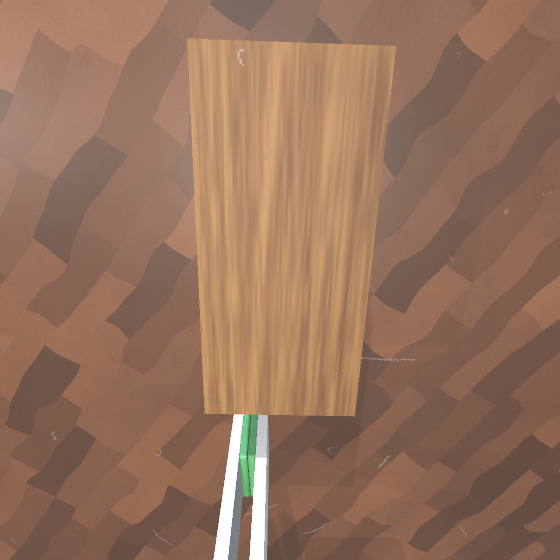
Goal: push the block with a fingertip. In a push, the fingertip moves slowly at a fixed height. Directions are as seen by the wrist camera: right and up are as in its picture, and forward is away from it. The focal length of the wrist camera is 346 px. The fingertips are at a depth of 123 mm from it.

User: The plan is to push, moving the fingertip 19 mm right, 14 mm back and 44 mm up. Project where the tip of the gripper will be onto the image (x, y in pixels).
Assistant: (309, 309)

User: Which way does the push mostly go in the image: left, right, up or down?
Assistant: up

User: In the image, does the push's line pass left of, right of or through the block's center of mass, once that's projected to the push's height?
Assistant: Right of it

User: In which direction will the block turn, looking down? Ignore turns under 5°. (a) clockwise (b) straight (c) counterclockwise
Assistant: c
